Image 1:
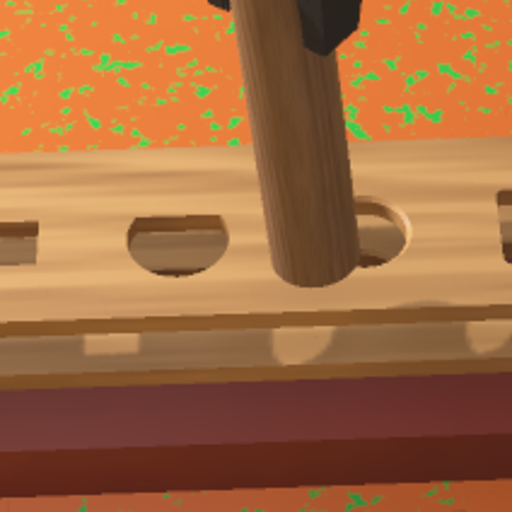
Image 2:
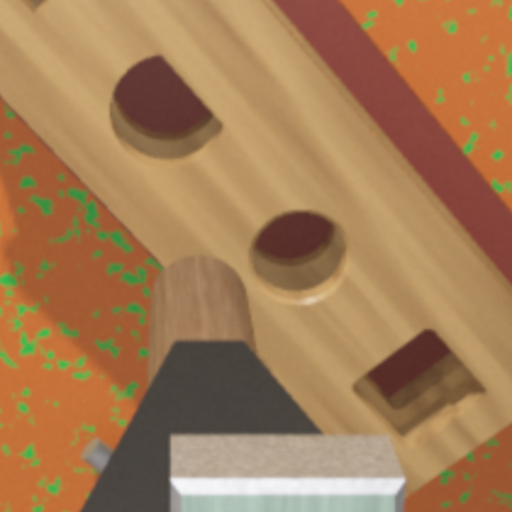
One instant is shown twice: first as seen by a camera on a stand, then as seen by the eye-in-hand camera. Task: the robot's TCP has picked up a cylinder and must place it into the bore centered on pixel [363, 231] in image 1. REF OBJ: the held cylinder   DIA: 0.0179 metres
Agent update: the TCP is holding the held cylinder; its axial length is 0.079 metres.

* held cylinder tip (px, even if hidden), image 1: [316, 260]
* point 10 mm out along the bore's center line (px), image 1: [364, 198]
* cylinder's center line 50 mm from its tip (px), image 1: [289, 70]
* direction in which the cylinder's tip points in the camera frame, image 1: [0.10, 0.76, 0.64]
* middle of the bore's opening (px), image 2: [299, 258]
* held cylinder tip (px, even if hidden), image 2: [198, 299]
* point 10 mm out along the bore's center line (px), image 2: [304, 278]
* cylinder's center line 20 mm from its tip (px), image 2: [201, 333]
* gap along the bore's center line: 11.2 mm
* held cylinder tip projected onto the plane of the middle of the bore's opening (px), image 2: [197, 275]
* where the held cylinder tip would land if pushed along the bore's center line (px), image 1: [317, 297]
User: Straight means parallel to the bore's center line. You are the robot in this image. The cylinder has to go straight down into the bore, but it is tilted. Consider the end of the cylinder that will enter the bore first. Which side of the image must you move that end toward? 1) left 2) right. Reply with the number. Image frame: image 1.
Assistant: 1
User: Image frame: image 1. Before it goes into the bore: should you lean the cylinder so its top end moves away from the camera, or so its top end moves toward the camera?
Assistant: toward
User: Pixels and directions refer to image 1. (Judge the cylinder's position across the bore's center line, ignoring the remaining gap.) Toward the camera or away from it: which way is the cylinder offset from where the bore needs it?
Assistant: Toward
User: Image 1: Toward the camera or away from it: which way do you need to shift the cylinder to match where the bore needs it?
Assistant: Away
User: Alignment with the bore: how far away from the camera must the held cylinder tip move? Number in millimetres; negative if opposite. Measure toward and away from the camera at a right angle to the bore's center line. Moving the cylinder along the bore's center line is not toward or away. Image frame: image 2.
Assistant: -0.3
